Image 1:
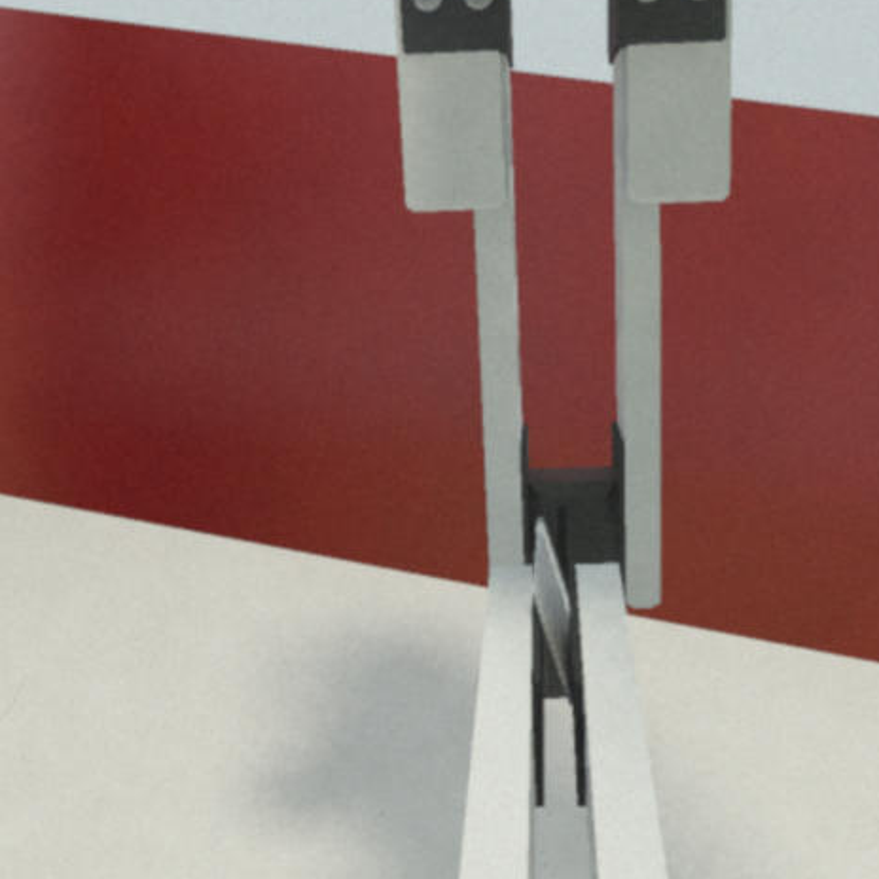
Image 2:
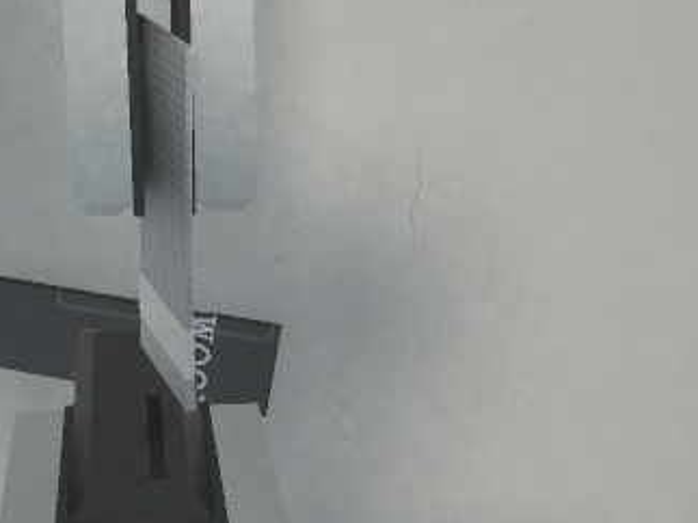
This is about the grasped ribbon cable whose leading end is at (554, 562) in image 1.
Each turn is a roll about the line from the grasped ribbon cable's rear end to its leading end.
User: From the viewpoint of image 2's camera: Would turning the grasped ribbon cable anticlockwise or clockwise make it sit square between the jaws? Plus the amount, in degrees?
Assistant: 15.9 deg clockwise
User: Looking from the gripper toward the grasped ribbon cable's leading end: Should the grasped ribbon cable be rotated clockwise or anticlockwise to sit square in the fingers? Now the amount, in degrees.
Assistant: 15.9 deg clockwise
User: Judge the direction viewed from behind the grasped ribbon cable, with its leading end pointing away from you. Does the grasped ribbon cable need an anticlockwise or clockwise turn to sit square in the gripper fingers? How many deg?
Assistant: 15.9 deg clockwise
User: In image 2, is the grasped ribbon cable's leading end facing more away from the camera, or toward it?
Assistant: Away
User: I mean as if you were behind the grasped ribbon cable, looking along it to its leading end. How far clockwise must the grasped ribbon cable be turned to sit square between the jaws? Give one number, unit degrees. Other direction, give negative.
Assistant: +15.9
